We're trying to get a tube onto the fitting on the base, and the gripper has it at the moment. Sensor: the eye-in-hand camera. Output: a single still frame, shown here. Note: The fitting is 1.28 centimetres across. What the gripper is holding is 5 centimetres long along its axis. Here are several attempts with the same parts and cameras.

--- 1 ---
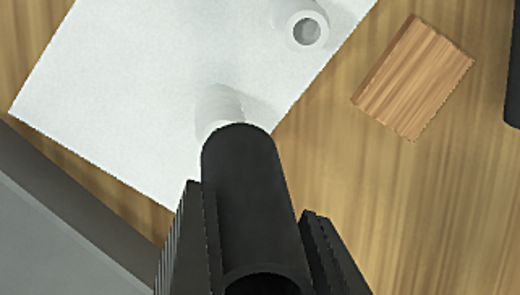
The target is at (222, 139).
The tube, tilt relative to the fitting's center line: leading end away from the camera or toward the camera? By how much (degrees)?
toward, 1°

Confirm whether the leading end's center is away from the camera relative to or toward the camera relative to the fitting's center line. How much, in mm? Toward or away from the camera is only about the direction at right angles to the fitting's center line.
toward, 1.3 mm

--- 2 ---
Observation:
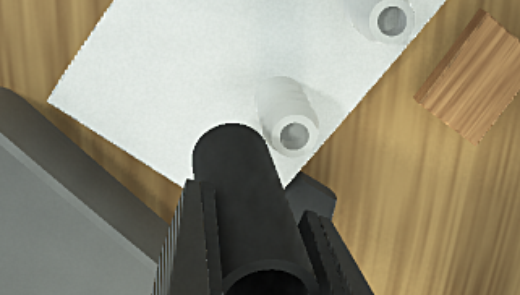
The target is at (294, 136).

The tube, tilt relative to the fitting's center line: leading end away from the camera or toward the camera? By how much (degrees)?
toward, 1°

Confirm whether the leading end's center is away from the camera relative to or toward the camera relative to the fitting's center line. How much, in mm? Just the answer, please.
away, 0.7 mm

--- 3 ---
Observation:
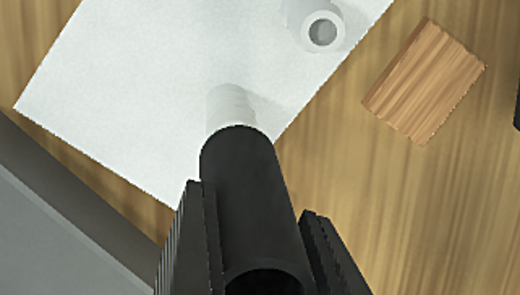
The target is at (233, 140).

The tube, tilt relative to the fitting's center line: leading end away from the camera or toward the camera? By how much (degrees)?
0°

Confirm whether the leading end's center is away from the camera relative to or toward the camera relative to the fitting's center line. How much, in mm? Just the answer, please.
toward, 0.1 mm
